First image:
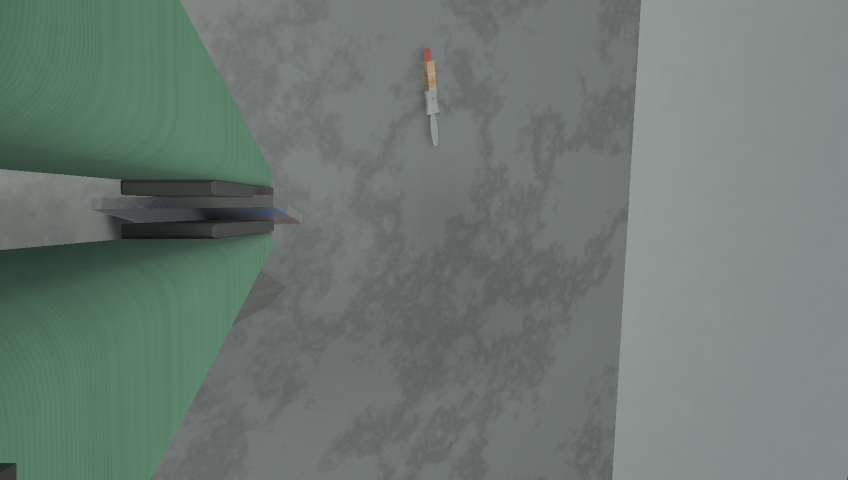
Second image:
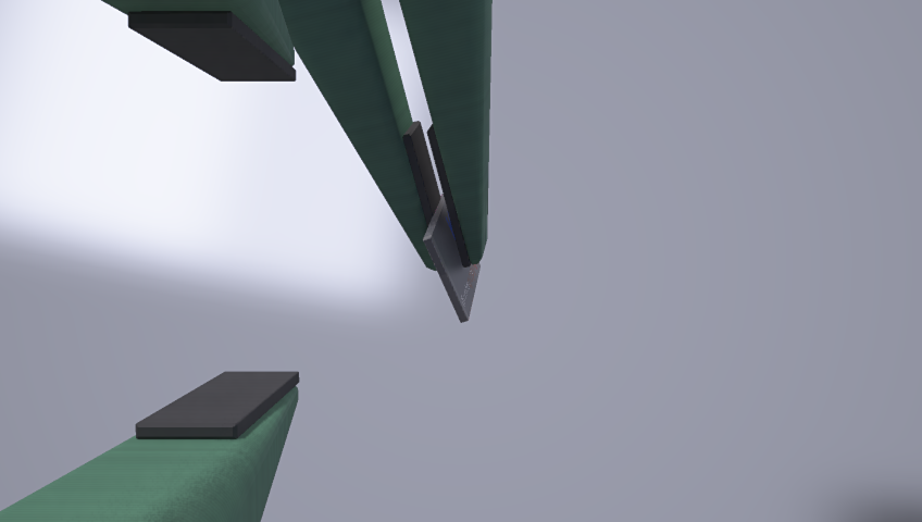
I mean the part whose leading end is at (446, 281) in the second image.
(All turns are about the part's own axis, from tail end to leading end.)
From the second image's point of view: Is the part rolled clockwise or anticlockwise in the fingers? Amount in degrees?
Anticlockwise, 8°
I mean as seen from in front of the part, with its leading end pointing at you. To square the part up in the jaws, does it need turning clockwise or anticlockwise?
Clockwise
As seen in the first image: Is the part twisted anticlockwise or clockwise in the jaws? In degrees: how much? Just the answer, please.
Clockwise, 8°
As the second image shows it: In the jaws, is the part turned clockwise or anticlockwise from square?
Anticlockwise
